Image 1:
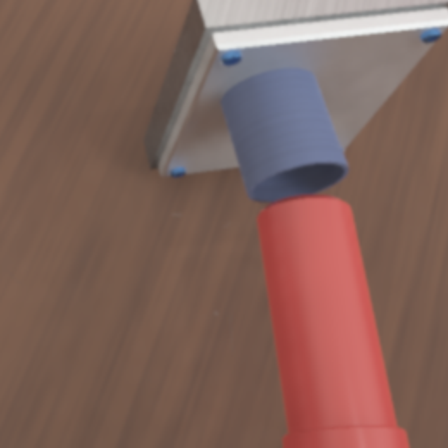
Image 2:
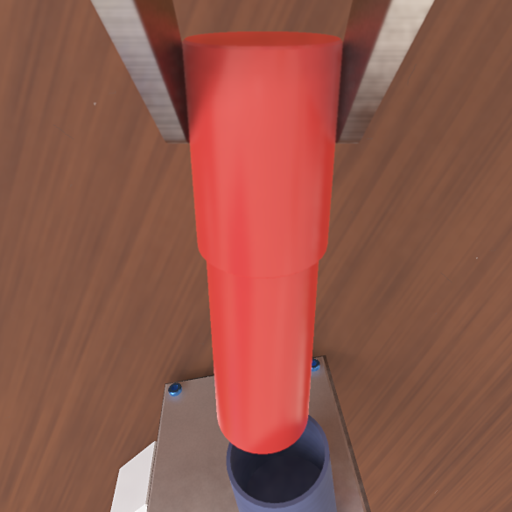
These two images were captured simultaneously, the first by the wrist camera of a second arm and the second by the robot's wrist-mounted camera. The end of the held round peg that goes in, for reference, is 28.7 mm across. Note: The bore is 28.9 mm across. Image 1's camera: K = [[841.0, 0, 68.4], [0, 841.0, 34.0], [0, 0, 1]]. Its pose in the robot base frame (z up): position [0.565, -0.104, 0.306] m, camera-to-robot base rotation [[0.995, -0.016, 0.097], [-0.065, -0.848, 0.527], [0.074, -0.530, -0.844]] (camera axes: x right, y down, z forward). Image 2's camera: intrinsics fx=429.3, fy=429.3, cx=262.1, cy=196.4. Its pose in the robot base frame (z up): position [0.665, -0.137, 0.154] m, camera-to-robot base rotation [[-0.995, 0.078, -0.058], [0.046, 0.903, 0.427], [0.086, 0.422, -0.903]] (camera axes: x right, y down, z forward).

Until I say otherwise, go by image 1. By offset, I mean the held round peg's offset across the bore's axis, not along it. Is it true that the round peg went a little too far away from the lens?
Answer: Yes
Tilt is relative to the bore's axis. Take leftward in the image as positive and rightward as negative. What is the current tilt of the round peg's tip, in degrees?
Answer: -8°
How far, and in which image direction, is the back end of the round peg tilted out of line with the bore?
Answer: 8° to the left
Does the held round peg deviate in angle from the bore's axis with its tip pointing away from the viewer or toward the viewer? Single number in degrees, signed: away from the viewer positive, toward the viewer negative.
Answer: 4
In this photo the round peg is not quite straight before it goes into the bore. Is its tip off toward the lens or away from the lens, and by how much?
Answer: Away from the lens, 4°
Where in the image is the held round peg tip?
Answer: (302, 209)
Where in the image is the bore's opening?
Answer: (297, 183)
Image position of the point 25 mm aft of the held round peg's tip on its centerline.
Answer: (316, 289)
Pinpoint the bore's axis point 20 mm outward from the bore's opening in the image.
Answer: (318, 246)
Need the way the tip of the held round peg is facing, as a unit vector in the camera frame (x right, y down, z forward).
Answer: [-0.02, -0.84, 0.54]
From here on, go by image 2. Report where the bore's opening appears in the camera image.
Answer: (277, 451)
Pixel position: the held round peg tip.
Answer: (262, 414)
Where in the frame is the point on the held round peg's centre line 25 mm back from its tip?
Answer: (262, 355)
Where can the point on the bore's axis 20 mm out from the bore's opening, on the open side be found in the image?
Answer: (267, 406)
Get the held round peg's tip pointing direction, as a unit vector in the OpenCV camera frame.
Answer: [0.00, 0.90, 0.43]
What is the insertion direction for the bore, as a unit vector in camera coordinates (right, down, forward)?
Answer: [0.15, 0.89, 0.43]
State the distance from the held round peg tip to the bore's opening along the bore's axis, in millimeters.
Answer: 5.2
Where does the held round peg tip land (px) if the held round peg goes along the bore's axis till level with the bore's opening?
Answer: (265, 425)
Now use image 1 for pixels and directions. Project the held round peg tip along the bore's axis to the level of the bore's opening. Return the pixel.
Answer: (297, 193)
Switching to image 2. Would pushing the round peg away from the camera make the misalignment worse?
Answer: Yes
